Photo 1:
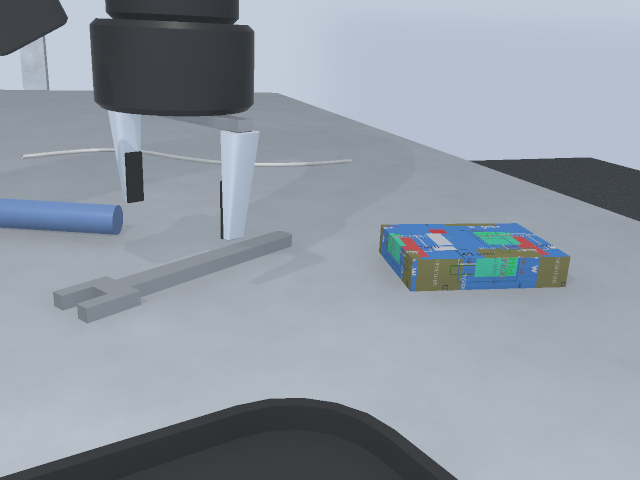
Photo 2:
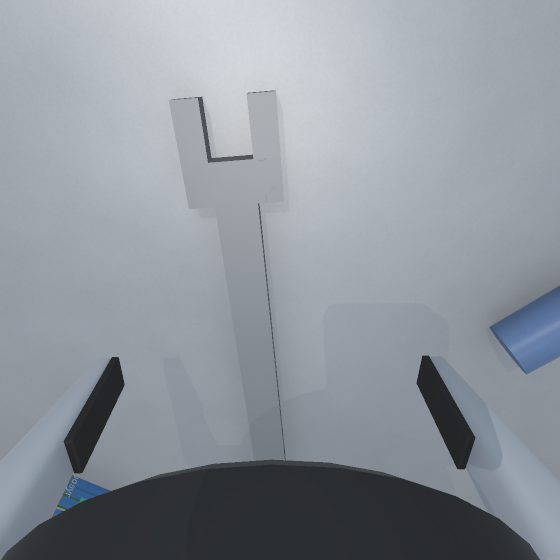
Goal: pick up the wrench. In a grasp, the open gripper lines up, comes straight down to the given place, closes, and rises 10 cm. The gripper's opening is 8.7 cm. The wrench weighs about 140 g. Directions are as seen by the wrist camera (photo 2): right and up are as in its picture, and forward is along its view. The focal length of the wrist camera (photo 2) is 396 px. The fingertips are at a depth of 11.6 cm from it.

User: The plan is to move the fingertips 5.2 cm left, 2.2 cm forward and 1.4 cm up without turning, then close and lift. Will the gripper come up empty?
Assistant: Yes.

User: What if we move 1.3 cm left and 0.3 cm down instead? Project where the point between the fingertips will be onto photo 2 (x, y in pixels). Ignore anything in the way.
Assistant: (228, 380)

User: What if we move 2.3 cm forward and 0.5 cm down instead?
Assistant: (273, 368)

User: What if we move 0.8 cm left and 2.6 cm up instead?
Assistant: (244, 280)

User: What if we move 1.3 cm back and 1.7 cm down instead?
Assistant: (270, 448)

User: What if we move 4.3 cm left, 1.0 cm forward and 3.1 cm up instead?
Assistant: (139, 266)

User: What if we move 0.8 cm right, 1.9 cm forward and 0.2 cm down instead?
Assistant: (297, 363)
